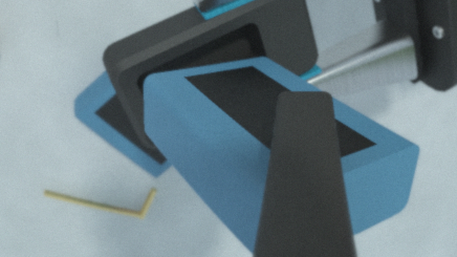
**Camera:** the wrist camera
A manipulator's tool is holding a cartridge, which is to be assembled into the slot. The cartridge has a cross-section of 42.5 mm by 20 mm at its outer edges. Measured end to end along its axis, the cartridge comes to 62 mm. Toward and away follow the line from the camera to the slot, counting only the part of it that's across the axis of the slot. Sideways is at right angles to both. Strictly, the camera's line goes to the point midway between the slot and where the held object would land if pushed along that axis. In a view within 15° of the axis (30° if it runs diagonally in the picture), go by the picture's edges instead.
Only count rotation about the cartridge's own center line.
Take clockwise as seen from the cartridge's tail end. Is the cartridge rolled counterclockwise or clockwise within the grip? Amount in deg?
Clockwise, 7°

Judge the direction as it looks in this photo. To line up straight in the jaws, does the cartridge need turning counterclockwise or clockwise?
Counterclockwise

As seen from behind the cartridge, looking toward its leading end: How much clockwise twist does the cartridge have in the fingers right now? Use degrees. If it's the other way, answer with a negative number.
7
